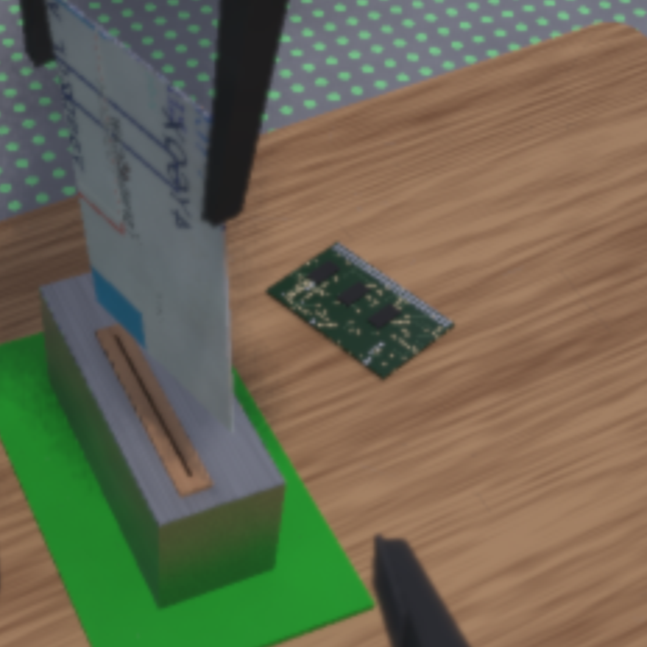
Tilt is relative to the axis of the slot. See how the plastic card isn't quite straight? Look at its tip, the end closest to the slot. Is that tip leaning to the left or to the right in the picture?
Right
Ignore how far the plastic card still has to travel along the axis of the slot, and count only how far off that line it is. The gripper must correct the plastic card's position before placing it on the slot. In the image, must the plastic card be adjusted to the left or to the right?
To the left
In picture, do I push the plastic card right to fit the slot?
No
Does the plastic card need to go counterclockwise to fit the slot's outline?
No
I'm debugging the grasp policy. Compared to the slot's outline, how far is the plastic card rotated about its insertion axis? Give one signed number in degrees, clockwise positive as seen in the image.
-14°
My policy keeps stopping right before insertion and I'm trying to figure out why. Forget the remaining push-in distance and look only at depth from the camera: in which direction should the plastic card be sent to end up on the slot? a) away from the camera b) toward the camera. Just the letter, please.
a
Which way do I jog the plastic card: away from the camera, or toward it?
away
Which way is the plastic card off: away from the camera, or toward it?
toward
